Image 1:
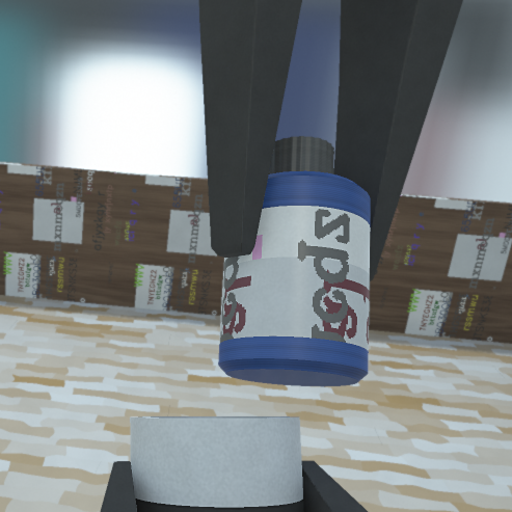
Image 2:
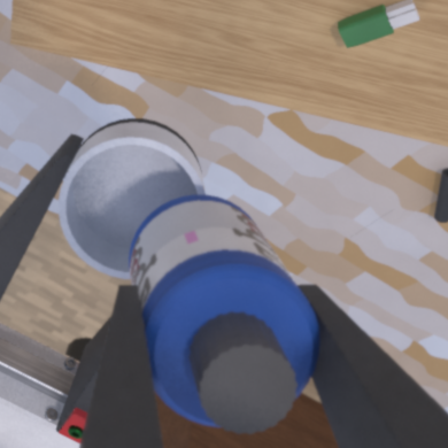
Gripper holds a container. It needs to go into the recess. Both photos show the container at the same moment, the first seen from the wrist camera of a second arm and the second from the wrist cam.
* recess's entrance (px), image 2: (132, 209)
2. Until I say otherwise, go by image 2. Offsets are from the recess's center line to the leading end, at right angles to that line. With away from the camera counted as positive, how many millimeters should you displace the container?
-9.0 mm
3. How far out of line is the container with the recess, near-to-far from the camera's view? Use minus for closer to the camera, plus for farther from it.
+9.0 mm
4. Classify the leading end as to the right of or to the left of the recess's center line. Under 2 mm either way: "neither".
right
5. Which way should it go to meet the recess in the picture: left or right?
Left
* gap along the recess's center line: 9.0 mm
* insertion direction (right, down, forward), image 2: [0.08, -0.19, 0.98]
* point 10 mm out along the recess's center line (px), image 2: (130, 223)
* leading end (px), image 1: (290, 378)
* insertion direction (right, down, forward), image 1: [0.00, 0.99, -0.15]
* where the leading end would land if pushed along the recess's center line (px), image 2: (194, 243)
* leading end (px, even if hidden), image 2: (195, 257)
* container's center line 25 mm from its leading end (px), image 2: (213, 302)
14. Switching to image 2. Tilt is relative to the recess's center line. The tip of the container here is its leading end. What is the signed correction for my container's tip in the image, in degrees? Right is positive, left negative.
6°
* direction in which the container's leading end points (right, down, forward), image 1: [-0.09, 0.98, -0.20]
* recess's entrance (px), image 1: (213, 417)
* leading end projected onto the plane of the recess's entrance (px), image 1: (292, 416)
